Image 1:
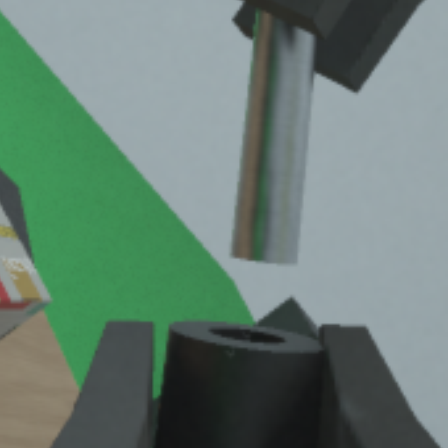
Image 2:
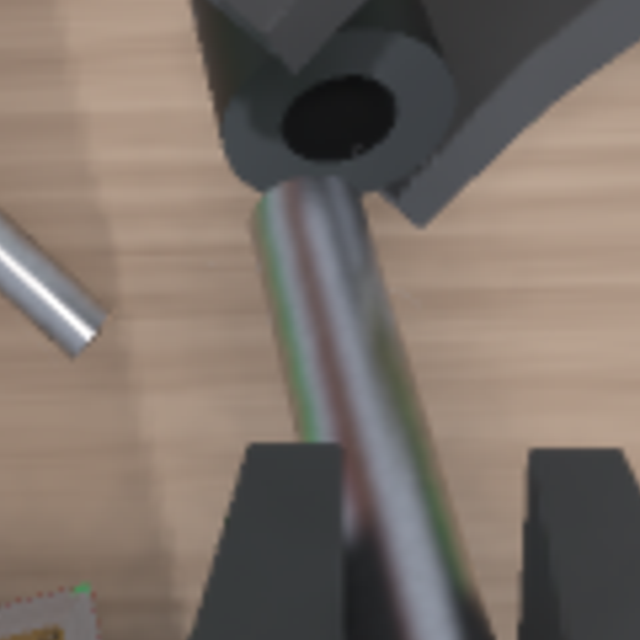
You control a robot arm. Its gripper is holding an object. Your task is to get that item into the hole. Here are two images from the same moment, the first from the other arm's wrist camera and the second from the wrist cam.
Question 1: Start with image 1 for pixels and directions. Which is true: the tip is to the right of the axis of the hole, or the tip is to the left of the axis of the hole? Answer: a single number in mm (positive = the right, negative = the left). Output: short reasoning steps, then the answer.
Tip at [263, 260], hole at [246, 335]
Gap along the axis ≈ 9.4 mm
Pushed straight in, it lands at [256, 331]
Its miss has a component of 9.0 px to the right
Scale that way ≈ 7.39 px/mm
Offset = 9.0 / 7.39 = 1.2 mm
Answer: +1.2
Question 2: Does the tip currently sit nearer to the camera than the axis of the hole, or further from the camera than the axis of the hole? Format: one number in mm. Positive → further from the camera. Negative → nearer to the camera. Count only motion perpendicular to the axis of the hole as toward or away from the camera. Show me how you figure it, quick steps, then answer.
Image 1: tip at [263, 260], hole at [246, 335]
Image 2: tip at [305, 216], hole at [340, 119]
Let g be the gap along the axis, d the offset away from image 1's camera, and s the offset to the right in image 1
s ≈ 1.2 mm
In image 1 it looks 10.0 mm out along the axis: 0.99 g + 0.14 d = 10.0
In image 2 it looks -5.0 mm across the axis (right is positive): -0.99 d - 0.14 s = -5.0
Solving: g = 9.4 mm, d = 4.9 mm
Answer: +4.9
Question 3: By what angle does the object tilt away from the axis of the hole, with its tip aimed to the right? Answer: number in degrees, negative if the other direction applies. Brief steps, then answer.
Tip at [263, 260]
30 mm back along its center line: [284, 52]
If it were straight, that would be at [284, 52]
The difference has a component of 0.3 px to the left
At about 6.7 px/mm, that's 0.3 / 6.7 = 0.0 mm
Its tail end leans asin(0.0 / 30) = 0° that way
Answer: 0
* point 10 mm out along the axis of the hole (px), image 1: [254, 257]
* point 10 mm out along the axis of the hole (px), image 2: [366, 206]
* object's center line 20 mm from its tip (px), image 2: [361, 425]
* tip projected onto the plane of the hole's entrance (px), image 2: [283, 133]
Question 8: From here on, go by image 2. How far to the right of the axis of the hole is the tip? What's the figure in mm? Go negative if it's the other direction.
-5.0
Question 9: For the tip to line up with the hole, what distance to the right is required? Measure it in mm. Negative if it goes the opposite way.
+5.0
